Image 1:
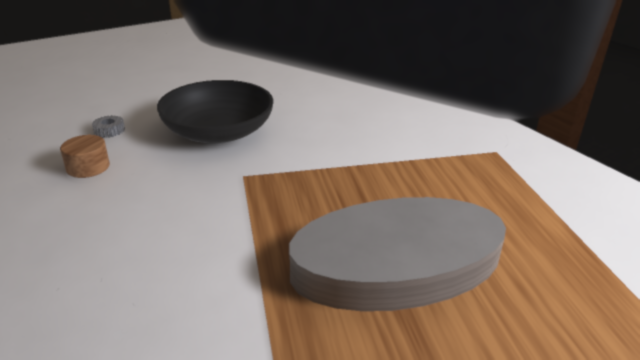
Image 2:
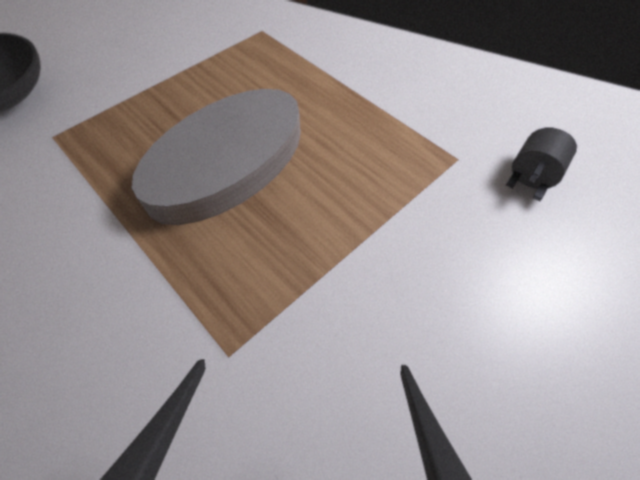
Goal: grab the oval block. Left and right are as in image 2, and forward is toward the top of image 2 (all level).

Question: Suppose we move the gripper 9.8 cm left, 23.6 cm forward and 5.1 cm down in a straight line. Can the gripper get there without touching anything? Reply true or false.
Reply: false
